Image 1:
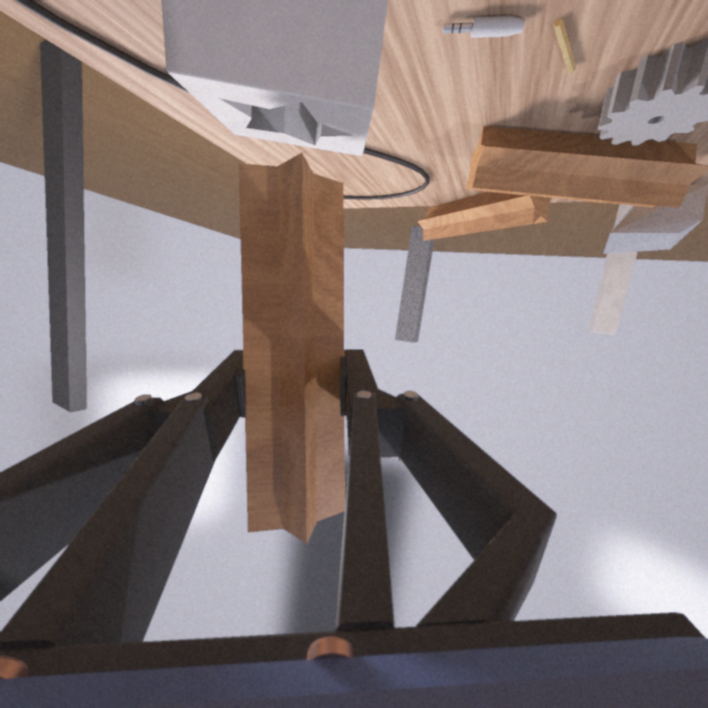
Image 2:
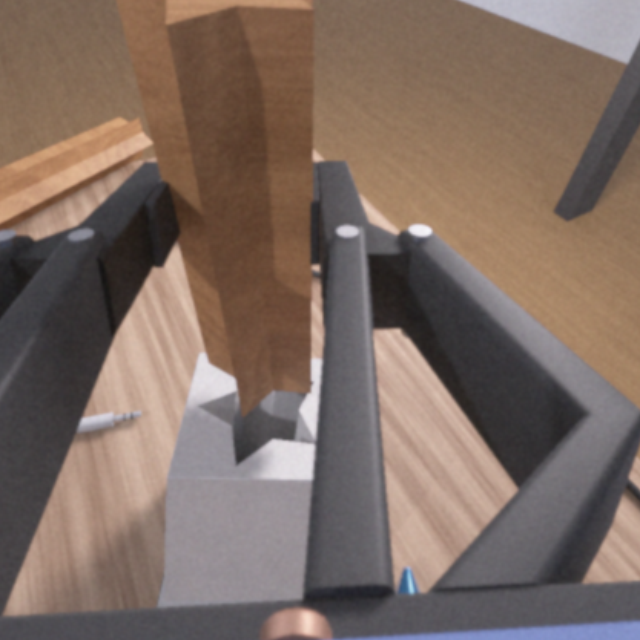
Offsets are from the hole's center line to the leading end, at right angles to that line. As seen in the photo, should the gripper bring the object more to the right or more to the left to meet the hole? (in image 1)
It should bring it more to the left.
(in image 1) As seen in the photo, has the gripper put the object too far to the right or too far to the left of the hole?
It has put it too far to the right.
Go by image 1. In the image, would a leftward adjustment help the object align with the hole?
Yes
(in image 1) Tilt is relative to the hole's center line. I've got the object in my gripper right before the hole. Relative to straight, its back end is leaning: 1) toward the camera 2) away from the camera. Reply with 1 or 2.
1
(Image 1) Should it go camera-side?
Yes.
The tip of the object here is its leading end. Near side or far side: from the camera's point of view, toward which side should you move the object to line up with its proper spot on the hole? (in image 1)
Near side
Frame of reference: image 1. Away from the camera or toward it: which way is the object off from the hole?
away
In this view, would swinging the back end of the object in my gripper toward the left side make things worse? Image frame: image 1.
No
